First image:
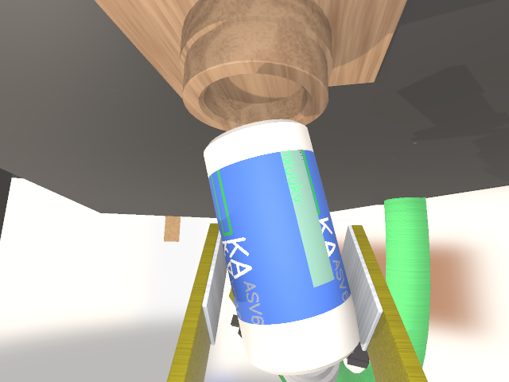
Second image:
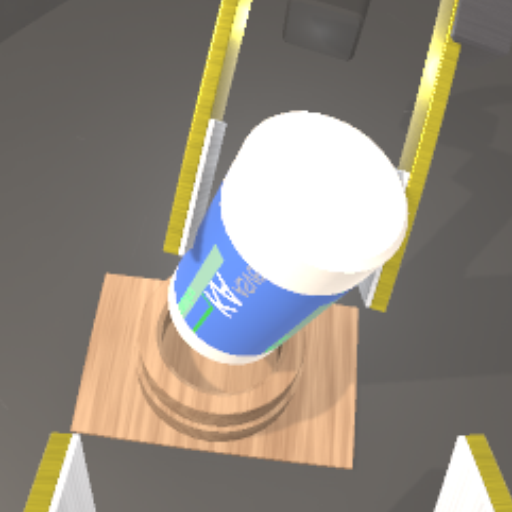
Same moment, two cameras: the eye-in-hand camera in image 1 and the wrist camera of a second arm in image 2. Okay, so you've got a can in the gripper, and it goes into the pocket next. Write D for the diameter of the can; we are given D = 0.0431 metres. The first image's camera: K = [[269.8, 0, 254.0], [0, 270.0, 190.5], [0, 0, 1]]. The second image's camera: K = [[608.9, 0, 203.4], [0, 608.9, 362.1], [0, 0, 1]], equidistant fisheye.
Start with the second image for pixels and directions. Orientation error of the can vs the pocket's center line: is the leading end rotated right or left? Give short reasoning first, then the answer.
Leading end at (229, 304)
50 mm back along its center line: (282, 240)
If it were straight, that would be at (243, 216)
The difference has a component of 42.3 px right
At about 3.73 px/mm, that's 42.3 / 3.73 = 11.3 mm
Its tail end leans asin(11.3 / 50) = 13° that way, so its leading end points left
So: Left

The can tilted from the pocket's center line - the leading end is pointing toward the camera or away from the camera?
Away

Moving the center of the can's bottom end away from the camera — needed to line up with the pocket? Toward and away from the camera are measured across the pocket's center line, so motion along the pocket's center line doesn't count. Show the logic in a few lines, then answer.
The second image: leading end at (229, 304), pocket at (222, 333)
The first image: leading end at (254, 140), pocket at (255, 107)
Let g be the gap along the axis, d the offset away from the second image's camera, and s the offset to the right in the second image
s ≈ 0.5 mm
In the second image it looks 9.9 mm out along the axis: 0.44 g + 0.9 d = 9.9
In the first image it looks 12.8 mm out along the axis: 0.89 g - 0.46 d - 0.08 s = 12.8
Solving: g = 16.1 mm, d = 3.2 mm
So: No
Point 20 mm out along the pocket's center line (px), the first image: (254, 151)
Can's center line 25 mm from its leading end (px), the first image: (268, 199)
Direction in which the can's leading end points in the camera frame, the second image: [-0.25, 0.26, 0.93]
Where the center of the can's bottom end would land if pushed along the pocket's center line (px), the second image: (225, 326)
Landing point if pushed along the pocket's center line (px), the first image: (255, 103)

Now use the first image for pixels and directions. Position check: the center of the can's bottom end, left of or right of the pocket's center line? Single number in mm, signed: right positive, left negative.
0.0

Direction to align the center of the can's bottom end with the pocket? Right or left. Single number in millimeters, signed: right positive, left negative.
0.0
